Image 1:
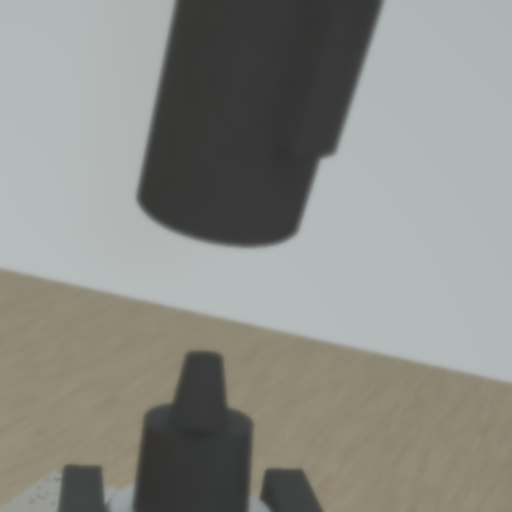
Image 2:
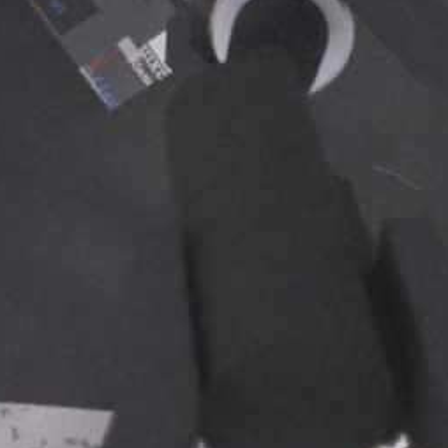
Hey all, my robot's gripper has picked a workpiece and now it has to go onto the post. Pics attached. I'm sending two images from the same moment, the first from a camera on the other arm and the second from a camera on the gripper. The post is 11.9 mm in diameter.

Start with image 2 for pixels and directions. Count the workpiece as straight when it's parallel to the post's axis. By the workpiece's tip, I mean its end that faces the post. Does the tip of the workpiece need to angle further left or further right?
Further right
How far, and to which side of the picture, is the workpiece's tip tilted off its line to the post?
15° to the left
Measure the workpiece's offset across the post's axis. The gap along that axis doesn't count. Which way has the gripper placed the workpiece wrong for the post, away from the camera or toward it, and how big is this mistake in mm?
Toward the camera, 2 mm.
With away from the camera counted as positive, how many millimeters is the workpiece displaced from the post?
-2 mm
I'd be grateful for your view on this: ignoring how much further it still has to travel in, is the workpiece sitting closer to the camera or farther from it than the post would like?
closer
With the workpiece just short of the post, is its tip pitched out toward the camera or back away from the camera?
Out toward the camera
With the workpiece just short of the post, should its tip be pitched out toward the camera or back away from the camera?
Back away from the camera
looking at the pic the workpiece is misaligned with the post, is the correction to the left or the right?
to the right
